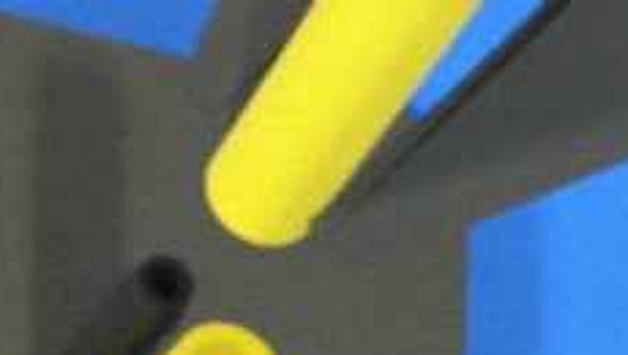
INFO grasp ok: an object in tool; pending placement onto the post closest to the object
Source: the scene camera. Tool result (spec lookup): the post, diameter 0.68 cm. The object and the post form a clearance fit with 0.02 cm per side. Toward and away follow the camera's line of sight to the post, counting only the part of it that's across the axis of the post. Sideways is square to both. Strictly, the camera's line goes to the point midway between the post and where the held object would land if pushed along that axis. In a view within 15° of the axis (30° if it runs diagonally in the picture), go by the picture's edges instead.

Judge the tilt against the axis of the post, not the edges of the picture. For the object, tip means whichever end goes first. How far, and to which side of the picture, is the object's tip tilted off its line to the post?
3° to the right
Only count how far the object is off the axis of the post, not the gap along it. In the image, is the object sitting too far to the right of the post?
Yes
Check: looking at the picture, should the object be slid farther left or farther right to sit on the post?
Farther left
